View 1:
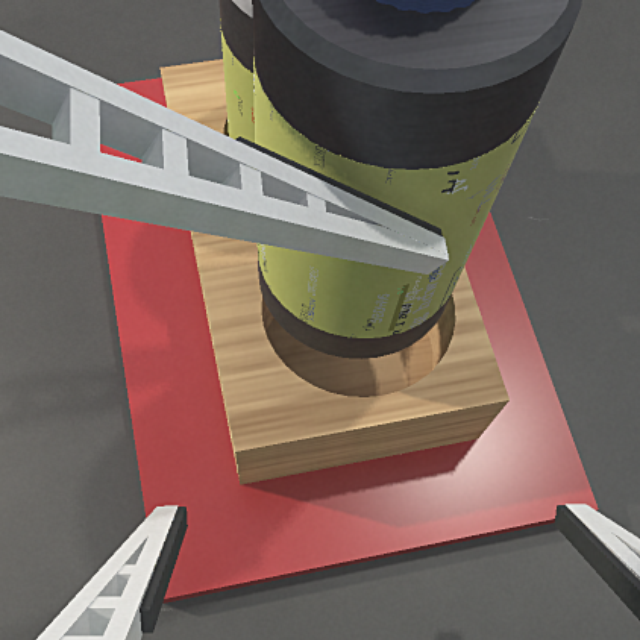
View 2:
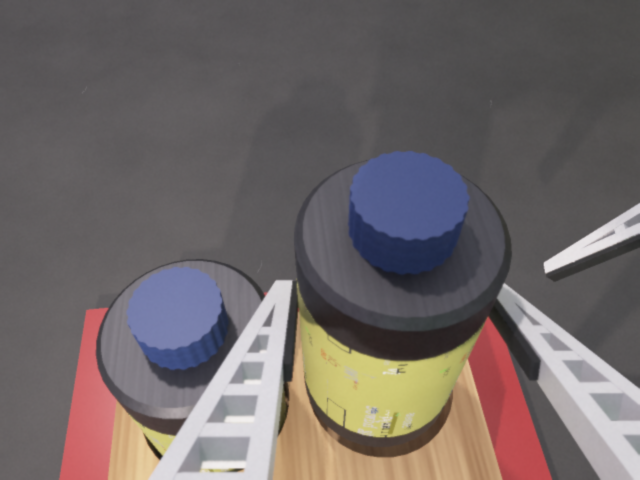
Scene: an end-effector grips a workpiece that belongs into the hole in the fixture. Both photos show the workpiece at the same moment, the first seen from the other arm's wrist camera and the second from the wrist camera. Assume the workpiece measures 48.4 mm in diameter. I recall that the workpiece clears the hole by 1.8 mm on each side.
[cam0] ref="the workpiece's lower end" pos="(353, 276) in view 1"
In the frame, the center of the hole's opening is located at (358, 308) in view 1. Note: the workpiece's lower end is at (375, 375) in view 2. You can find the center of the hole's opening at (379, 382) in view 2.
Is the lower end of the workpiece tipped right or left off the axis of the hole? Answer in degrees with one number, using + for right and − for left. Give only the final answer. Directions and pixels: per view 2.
0

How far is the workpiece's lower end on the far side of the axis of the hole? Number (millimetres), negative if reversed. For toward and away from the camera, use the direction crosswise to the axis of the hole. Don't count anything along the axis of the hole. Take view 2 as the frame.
-3
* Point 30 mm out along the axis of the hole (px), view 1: (374, 238)
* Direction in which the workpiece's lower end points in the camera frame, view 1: [-0.03, 0.33, 0.94]
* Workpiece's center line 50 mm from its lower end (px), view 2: (389, 300)
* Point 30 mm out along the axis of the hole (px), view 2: (387, 345)
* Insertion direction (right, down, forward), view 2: [0.01, 0.59, 0.80]
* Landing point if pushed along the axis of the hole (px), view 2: (373, 388)
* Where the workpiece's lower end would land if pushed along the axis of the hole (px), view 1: (349, 300)

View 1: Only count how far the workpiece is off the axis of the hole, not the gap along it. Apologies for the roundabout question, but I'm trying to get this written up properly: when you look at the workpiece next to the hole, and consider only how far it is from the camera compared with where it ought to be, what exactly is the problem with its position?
It's too far from the camera

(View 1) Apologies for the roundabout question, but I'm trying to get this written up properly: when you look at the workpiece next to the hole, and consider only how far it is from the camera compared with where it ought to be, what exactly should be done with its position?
Move it closer to the camera
